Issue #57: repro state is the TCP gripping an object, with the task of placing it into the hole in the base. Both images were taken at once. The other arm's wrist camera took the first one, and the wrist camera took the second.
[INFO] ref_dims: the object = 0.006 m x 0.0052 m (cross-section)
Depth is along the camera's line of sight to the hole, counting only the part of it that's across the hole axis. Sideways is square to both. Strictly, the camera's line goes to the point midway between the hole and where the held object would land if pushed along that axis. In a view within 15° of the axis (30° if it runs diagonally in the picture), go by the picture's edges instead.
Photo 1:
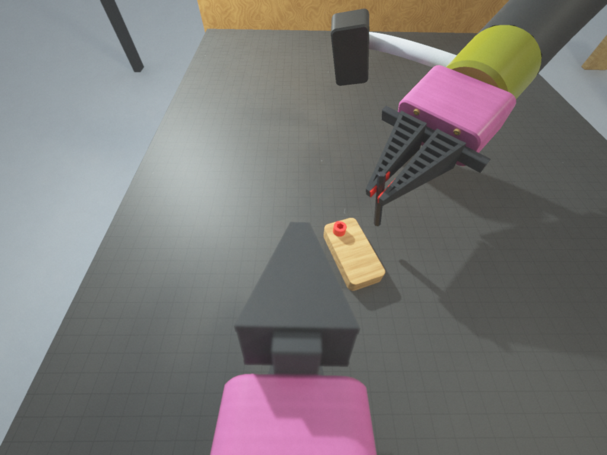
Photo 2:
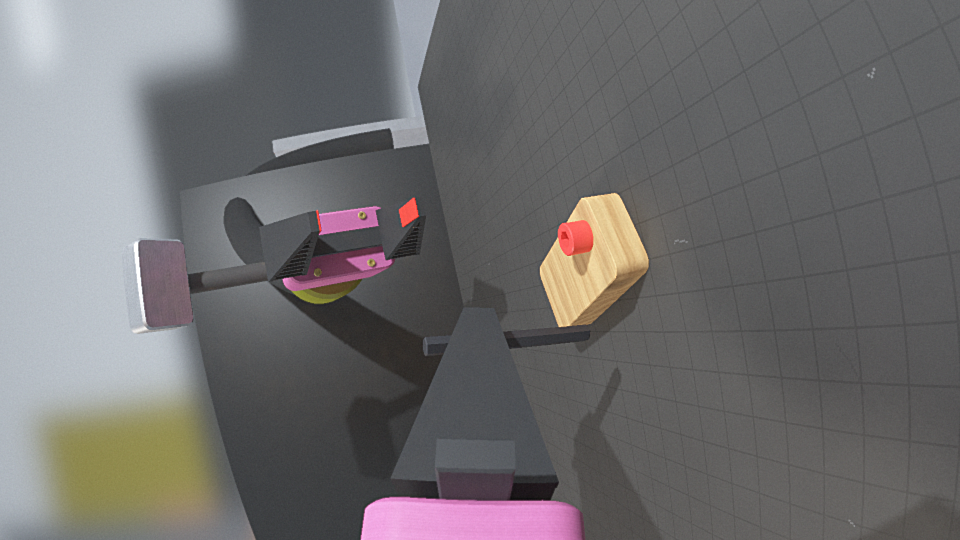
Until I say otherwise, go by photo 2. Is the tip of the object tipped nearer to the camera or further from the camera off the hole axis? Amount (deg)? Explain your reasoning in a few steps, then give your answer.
If it were straight, the object would be seen about 65° from end-on
It's seen about 58° from end-on
Its tail end leans 65 - 58 = 7° nearer to the camera, so its tip points further from the camera
Answer: 7° further
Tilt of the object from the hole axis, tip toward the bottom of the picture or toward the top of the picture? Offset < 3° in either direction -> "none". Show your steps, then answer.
Tip at [586, 332]
50 mm back along its center line: [444, 345]
If it were straight, that would be at [445, 369]
The difference has a component of 25.5 px toward the top of the picture
At about 3.23 px/mm, that's 25.5 / 3.23 = 7.9 mm
Its tail end leans asin(7.9 / 50) = 9° that way, so its tip points toward the bottom of the picture
Answer: down
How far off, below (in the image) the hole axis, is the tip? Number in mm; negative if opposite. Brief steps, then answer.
Tip at [586, 332], hole at [564, 239]
Gap along the axis ≈ 0.6 mm
Pushed straight in, it lands at [588, 332]
Its miss has a component of 95.5 px toward the bottom of the picture
Scale that way ≈ 2.9 px/mm
Offset = 95.5 / 2.9 = 32.9 mm
Answer: 32.9
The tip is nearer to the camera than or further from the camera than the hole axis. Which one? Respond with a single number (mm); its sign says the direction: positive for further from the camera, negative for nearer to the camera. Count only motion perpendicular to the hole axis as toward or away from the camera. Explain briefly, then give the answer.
Photo 2: tip at [586, 332], hole at [564, 239]
Photo 1: tip at [377, 224], hole at [340, 226]
Let g be the gap along the axis, d the offset away from photo 2's camera, and s the offset downward in photo 2
s ≈ 32.9 mm
In photo 2 it looks -1.6 mm out along the axis: 0.9 g + 0.43 d - 0.05 s = -1.6
In photo 1 it looks 8.6 mm out along the axis: 0.59 g - 0.78 d + 0.22 s = 8.6
Solving: g = 0.6 mm, d = -1.3 mm
Answer: -1.3
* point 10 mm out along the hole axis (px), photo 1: [341, 219]
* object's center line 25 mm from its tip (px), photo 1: [379, 204]
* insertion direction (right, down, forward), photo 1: [-0.02, 0.57, 0.82]
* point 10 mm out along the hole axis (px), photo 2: [538, 245]
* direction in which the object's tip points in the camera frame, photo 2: [0.94, -0.02, 0.35]
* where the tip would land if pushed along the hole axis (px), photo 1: [377, 224]
